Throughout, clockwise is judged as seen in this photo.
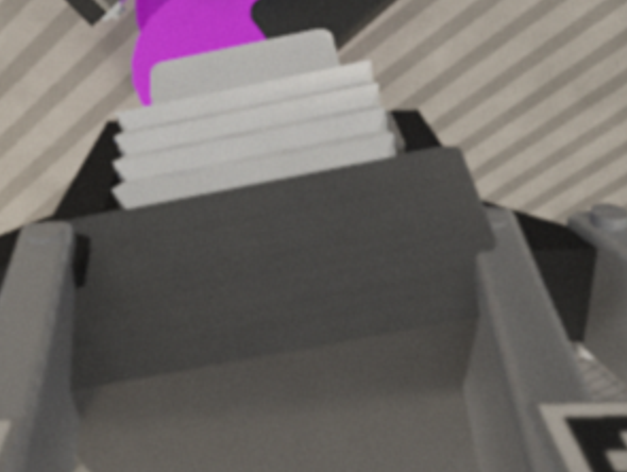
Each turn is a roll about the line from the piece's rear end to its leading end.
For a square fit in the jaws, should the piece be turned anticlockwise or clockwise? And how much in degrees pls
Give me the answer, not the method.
clockwise, 9°
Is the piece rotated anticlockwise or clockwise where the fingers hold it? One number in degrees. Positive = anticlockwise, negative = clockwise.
9
